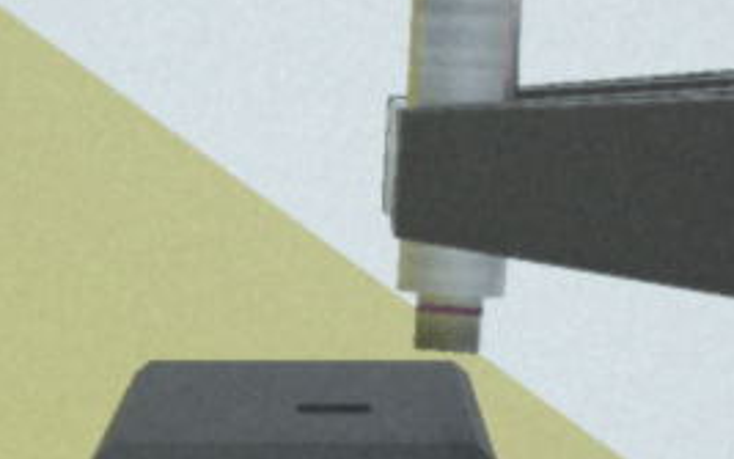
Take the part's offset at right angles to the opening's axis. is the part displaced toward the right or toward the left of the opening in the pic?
toward the right

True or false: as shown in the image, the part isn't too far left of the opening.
True

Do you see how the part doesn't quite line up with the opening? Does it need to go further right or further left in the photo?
It needs to go further left.

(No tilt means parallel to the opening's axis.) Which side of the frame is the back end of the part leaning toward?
Right
